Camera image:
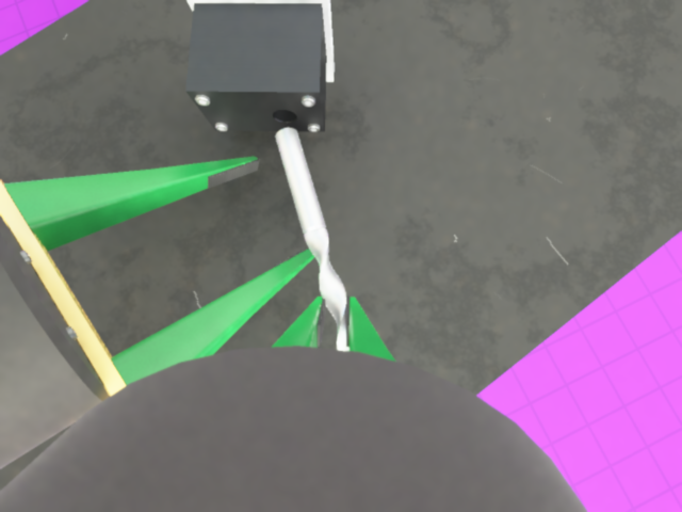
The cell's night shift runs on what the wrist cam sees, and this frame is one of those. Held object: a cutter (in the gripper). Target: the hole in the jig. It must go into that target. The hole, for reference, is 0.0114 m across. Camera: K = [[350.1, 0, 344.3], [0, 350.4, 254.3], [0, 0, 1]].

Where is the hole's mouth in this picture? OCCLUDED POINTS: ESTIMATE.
x=284, y=116
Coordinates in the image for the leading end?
x=285, y=133
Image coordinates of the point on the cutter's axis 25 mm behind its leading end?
x=299, y=178
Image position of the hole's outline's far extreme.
x=284, y=122
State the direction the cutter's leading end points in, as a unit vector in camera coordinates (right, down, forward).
[-0.29, -0.93, 0.21]
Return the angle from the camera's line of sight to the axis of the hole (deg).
61
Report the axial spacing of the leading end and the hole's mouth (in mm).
9.0
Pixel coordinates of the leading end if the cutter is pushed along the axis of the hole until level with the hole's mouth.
x=286, y=116
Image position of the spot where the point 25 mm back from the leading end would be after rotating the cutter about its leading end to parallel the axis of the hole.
x=283, y=181
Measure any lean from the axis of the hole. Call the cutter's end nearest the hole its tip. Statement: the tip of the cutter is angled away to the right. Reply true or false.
false
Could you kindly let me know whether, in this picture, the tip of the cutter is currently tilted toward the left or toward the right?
The tip is tilted toward the left.
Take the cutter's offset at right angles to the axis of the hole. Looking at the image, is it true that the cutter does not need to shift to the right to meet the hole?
Yes
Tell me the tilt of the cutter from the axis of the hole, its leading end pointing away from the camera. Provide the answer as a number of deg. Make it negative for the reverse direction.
+7
